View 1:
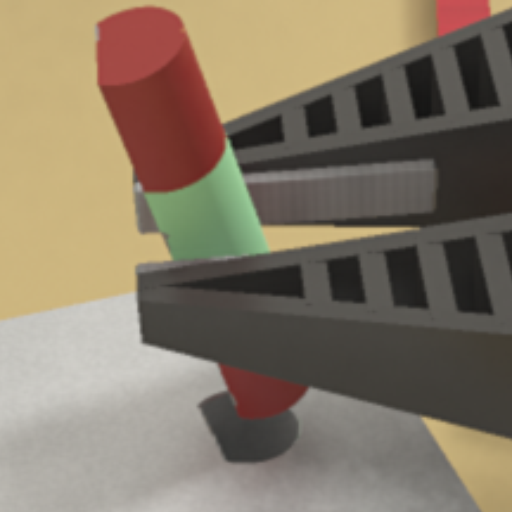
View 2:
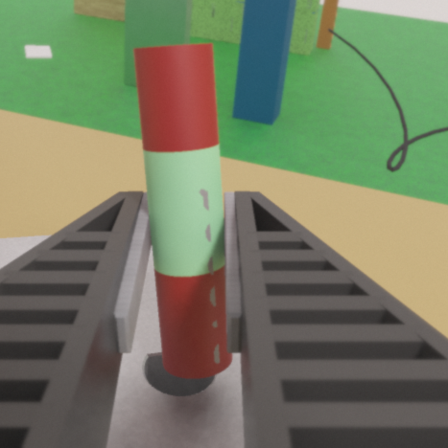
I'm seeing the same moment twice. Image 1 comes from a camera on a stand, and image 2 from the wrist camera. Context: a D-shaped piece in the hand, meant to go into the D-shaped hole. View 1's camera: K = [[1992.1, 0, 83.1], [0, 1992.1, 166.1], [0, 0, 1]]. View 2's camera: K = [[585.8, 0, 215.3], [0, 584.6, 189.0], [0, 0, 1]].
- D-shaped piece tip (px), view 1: (263, 378)
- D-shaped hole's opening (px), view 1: (244, 425)
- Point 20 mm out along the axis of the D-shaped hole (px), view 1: (240, 299)
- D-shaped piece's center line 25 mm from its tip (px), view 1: (209, 244)
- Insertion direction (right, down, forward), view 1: [0.07, 0.84, 0.54]
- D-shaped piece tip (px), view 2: (197, 359)
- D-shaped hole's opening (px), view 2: (180, 366)
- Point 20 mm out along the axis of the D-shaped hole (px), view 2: (186, 284)
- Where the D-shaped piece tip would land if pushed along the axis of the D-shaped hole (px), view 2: (195, 378)
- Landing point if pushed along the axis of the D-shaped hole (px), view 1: (264, 408)
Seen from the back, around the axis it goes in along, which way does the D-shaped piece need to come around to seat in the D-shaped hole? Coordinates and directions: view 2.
Counterclockwise
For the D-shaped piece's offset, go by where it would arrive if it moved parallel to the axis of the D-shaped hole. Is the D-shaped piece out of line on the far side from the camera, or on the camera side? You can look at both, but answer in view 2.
On the camera side, 3 mm.
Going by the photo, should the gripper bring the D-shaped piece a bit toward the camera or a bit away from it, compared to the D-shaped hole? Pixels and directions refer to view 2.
A bit away from the camera, 3 mm.
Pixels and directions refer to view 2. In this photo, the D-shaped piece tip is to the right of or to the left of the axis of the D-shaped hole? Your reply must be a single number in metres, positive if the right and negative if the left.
0.003
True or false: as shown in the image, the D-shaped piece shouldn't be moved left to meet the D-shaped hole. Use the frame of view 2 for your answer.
False
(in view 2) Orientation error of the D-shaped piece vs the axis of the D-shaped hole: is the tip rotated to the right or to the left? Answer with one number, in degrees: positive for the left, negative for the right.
-9
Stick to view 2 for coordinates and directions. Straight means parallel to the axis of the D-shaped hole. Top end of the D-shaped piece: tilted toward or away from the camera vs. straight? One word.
away
